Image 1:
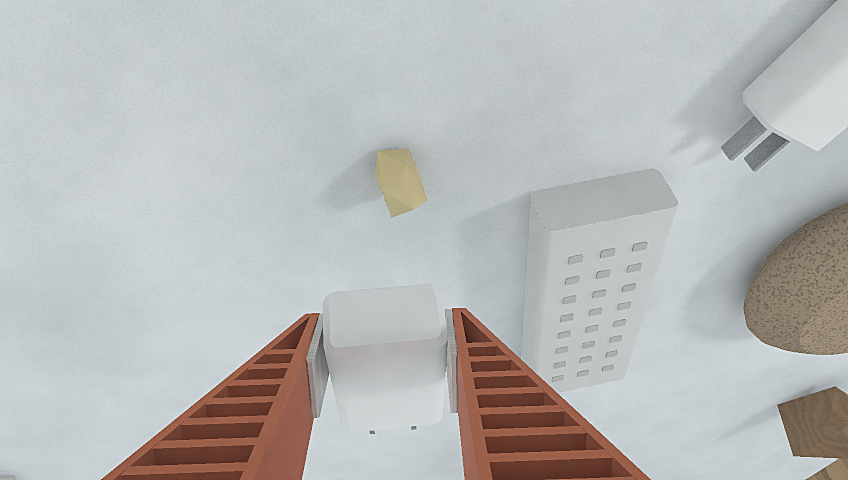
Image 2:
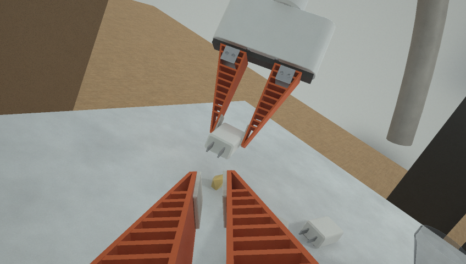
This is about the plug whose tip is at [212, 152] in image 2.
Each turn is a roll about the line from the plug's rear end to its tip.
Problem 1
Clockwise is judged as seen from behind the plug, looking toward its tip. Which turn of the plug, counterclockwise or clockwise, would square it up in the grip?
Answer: Clockwise
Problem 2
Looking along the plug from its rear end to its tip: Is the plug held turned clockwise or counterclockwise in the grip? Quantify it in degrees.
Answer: 5° counterclockwise
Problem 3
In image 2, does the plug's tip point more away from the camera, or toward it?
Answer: Toward
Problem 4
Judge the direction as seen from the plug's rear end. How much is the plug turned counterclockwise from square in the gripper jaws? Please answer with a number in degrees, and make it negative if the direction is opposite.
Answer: 5
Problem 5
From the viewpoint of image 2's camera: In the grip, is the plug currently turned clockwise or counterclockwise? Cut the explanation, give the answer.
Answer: Clockwise
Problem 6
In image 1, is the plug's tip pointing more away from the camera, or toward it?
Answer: Away
